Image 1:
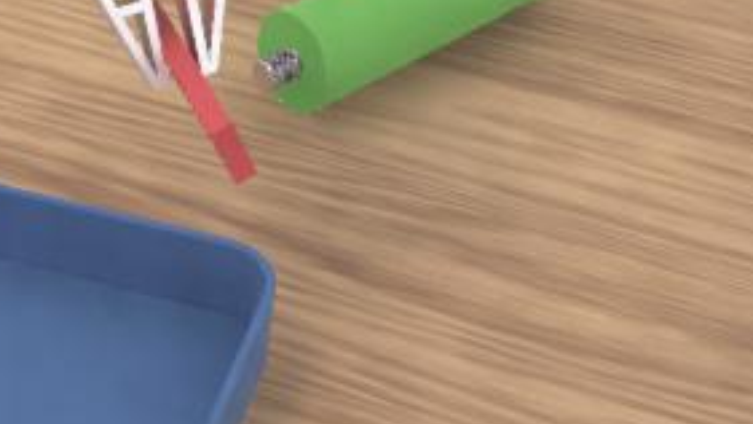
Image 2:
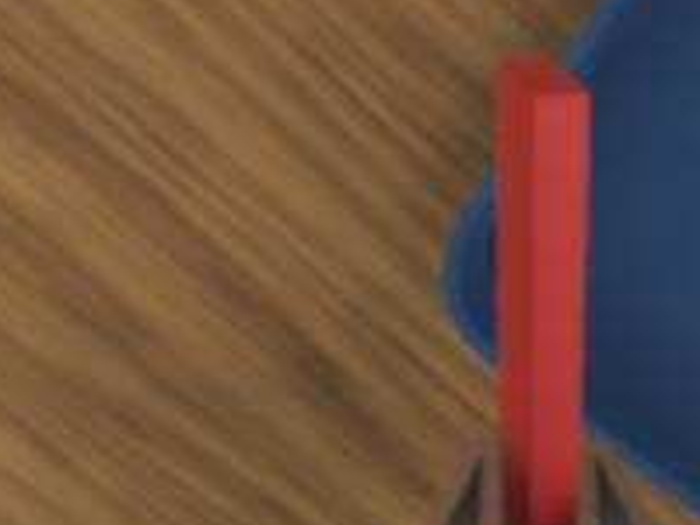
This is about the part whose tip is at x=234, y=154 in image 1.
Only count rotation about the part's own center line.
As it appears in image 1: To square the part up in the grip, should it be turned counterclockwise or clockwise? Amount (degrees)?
Clockwise, 16°

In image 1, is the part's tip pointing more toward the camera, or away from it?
Toward

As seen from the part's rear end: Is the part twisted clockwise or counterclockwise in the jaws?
Clockwise

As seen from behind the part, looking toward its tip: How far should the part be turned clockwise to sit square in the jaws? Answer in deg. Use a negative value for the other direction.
-16
